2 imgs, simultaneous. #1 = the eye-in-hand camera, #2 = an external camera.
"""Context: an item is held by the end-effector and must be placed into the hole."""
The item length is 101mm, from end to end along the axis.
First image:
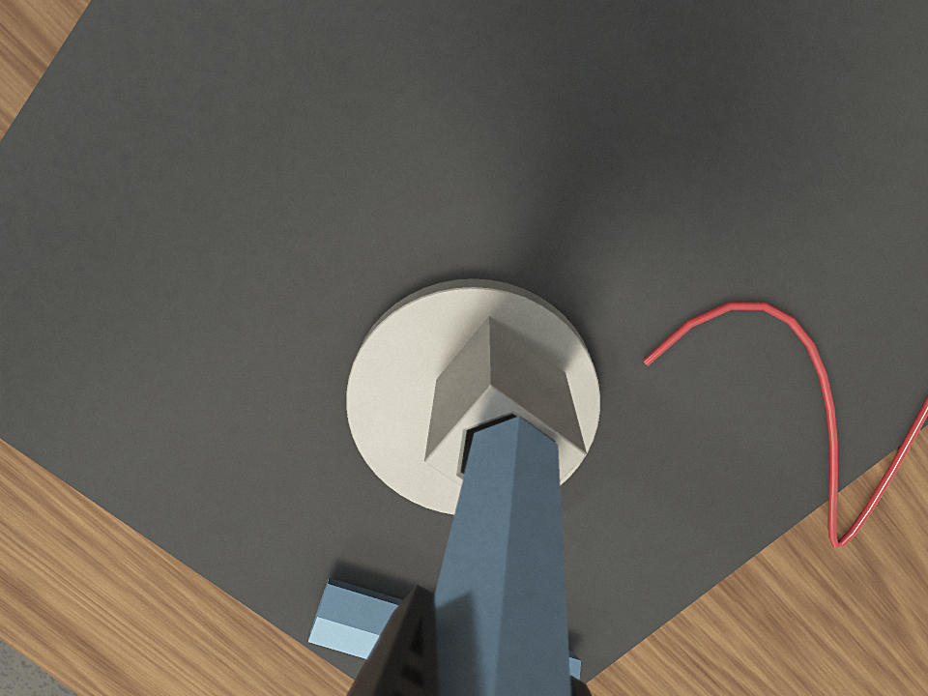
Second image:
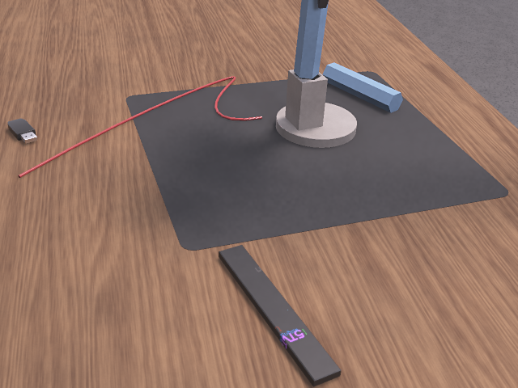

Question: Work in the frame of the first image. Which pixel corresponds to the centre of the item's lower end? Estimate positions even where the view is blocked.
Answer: [512, 461]
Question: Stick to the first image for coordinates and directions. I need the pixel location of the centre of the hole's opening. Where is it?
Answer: [505, 458]
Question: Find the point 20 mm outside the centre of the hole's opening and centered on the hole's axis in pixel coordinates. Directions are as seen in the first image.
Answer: [507, 502]
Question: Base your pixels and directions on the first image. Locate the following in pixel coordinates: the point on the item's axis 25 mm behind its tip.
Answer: [508, 507]
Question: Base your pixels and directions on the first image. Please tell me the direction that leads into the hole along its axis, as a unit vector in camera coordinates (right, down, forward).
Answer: [0.02, -0.37, 0.93]
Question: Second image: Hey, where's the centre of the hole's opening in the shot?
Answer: [307, 74]
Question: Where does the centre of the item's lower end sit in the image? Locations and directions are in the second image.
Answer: [306, 72]
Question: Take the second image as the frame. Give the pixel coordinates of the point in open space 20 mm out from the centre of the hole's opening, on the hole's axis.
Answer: [309, 55]
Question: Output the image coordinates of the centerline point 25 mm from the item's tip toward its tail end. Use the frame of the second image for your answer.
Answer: [308, 50]
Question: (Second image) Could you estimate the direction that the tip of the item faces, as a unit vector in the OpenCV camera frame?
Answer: [-0.06, 0.74, 0.67]
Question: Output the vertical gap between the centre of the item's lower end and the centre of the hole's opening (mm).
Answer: 1.7
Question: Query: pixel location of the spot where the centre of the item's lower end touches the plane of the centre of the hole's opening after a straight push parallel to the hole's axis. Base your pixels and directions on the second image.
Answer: [306, 74]
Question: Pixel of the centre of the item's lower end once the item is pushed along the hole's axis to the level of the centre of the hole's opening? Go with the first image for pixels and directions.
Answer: [512, 457]
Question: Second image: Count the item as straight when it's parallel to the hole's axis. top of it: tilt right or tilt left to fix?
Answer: left
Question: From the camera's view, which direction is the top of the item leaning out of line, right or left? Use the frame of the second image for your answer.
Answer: Right
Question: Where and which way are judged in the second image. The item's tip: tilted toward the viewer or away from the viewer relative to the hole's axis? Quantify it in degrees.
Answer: 8° away
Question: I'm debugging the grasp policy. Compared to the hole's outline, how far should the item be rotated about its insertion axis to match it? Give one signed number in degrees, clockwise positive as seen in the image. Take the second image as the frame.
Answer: 2°
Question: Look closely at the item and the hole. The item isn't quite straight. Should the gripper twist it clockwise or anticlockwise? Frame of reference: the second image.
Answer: clockwise
